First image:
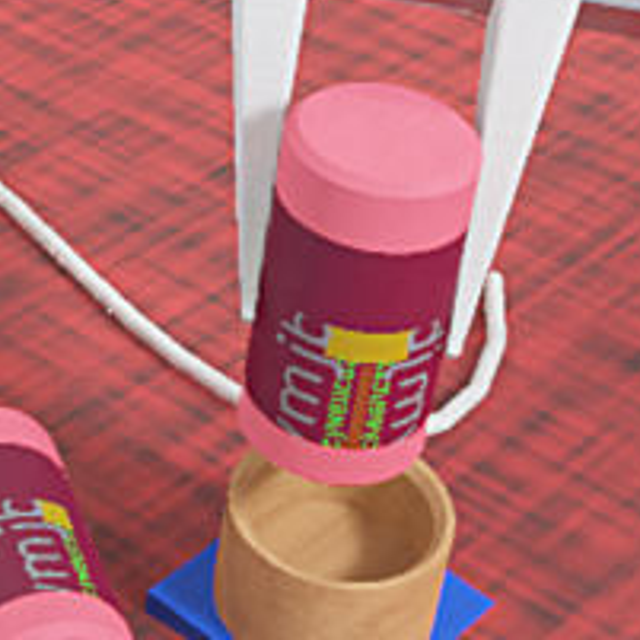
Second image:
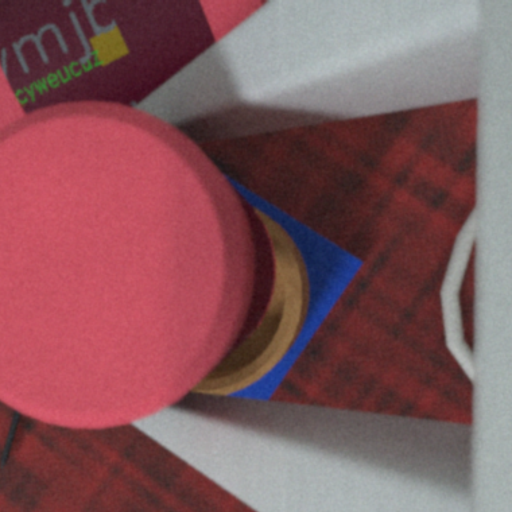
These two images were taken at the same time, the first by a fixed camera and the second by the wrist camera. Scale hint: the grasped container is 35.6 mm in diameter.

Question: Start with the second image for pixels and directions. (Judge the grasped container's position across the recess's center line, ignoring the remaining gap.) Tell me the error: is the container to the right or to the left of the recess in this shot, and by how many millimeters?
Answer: To the right, 0.7 millimeters
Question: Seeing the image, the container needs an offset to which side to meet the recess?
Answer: The left
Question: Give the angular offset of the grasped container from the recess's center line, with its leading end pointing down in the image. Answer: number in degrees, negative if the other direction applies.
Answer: 0.0
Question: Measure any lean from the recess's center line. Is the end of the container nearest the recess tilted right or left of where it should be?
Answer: left
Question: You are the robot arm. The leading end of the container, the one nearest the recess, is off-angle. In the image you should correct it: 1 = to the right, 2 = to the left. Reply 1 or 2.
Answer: 1
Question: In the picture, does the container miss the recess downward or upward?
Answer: It misses upward in the picture.
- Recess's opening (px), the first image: (341, 505)
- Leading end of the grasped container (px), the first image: (329, 429)
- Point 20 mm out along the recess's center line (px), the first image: (357, 426)
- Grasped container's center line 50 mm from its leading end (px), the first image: (370, 211)
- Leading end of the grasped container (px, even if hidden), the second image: (181, 271)
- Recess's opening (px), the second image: (196, 295)
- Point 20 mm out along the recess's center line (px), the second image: (175, 297)
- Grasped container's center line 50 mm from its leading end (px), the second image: (116, 268)
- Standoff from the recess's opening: 17.4 mm
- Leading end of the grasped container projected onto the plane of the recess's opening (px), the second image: (199, 272)
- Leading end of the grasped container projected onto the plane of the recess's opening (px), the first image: (316, 497)
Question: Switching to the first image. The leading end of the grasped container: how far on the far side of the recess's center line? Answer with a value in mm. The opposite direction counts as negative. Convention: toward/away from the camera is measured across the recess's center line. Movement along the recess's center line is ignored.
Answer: 0.5
